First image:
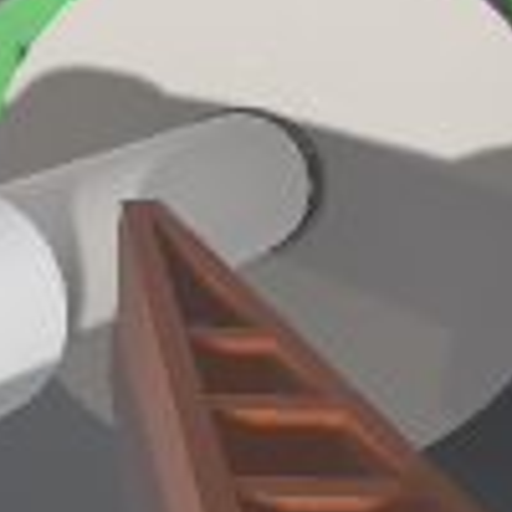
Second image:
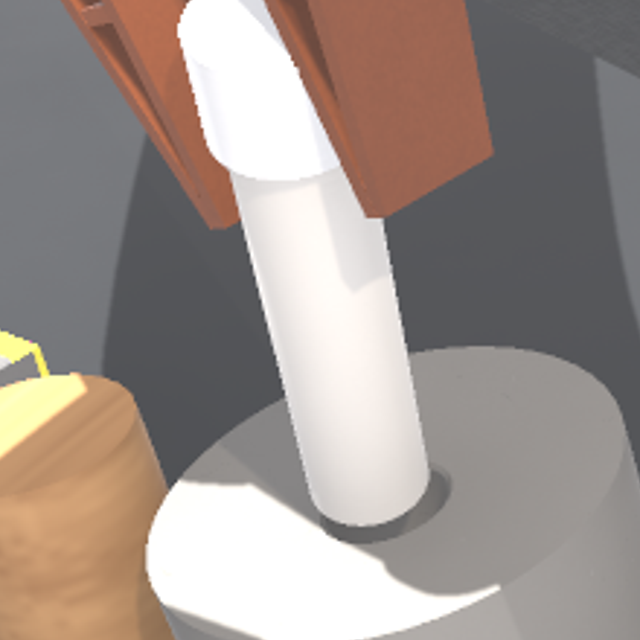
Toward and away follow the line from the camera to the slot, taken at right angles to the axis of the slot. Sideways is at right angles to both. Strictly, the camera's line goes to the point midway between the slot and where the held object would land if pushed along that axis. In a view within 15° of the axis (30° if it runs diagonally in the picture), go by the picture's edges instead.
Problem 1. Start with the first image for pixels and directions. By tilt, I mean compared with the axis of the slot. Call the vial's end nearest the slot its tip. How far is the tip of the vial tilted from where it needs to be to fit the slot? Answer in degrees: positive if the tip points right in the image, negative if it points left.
+17°
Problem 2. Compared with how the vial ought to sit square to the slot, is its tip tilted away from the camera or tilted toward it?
Away from the camera
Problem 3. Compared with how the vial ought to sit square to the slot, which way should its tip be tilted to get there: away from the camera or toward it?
Toward it
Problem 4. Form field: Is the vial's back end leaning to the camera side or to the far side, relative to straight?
The back end leans 2° to the camera side.
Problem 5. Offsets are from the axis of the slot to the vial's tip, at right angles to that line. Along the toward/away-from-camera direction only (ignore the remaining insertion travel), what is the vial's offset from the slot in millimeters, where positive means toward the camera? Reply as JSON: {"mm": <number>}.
{"mm": 1.4}
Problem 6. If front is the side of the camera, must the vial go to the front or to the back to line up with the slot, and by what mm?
To the back, 1.4 mm.
